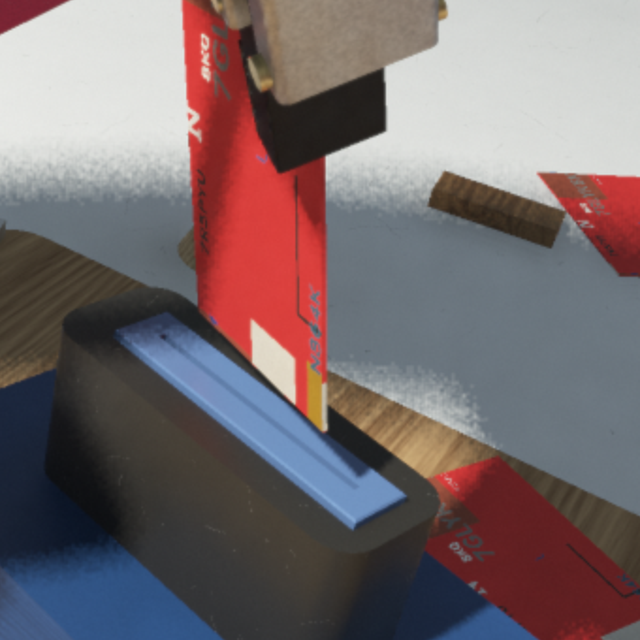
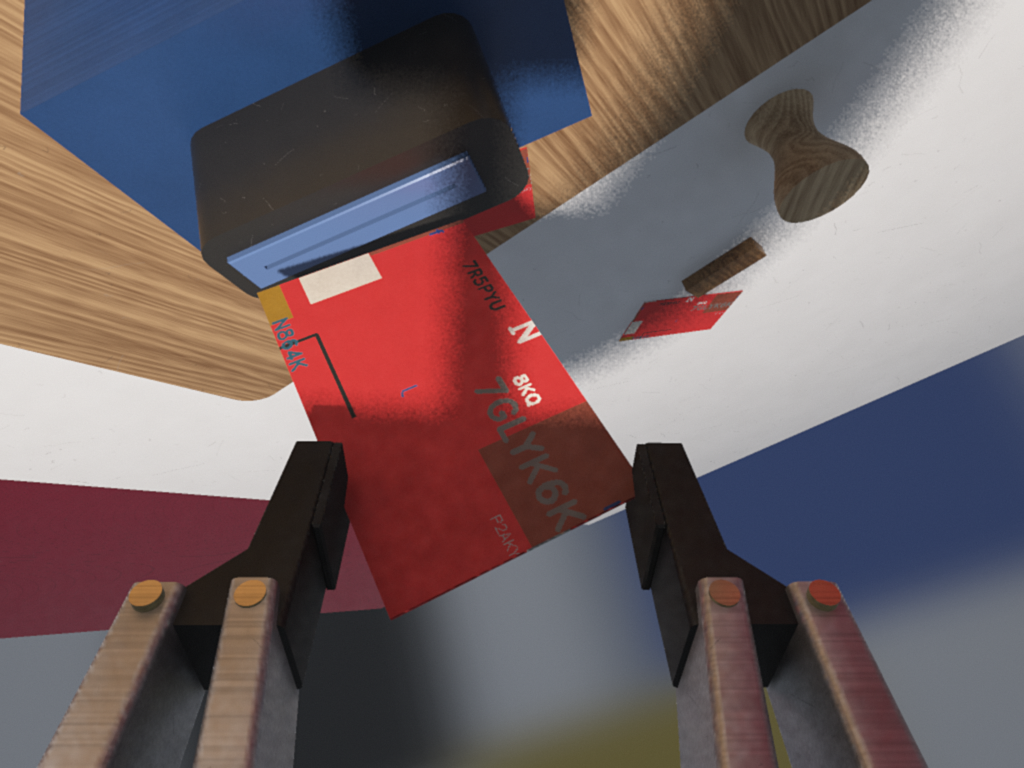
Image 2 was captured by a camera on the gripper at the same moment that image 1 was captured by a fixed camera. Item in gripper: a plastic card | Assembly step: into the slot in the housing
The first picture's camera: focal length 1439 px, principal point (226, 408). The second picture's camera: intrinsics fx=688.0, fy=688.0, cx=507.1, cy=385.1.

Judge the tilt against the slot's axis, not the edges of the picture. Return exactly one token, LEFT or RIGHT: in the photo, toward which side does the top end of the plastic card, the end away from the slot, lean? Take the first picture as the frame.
LEFT
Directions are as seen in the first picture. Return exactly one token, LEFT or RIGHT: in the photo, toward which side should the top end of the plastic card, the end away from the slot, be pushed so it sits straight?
RIGHT
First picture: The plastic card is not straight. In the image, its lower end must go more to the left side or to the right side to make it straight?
left
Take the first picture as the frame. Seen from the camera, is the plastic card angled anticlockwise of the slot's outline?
No
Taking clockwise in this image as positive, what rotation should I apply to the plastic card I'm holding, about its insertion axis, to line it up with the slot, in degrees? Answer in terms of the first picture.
-19°
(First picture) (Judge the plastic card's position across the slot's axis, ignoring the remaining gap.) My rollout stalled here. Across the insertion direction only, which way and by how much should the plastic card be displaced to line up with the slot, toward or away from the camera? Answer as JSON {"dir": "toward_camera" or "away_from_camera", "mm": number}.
{"dir": "away_from_camera", "mm": 1.0}
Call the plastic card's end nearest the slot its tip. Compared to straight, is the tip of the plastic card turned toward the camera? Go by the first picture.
Yes
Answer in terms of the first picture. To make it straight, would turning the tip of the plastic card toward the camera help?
No
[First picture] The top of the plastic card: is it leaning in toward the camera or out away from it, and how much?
Out away from the camera, 5 degrees
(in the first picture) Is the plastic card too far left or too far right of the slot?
left
